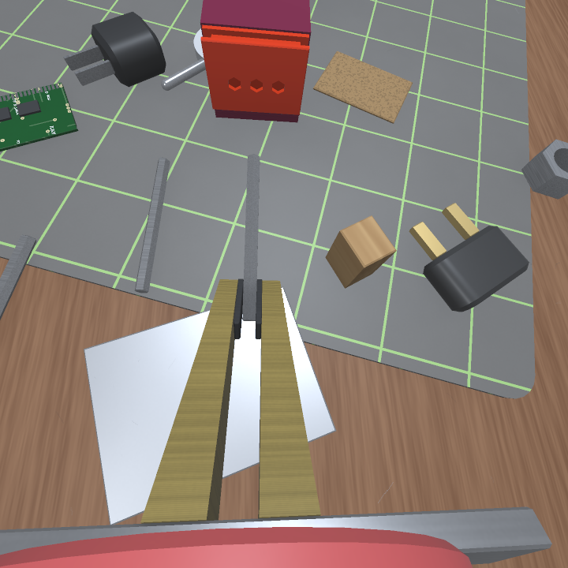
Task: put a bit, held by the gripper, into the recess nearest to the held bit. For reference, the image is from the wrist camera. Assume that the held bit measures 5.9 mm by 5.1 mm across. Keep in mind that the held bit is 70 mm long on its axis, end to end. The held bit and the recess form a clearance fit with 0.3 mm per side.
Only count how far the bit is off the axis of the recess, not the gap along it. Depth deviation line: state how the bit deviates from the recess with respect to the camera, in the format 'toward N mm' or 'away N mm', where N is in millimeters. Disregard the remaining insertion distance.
away 1.4 mm
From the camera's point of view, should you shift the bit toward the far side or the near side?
The near side
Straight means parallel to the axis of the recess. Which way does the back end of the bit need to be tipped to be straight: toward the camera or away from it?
The back end needs to be tipped toward the camera.
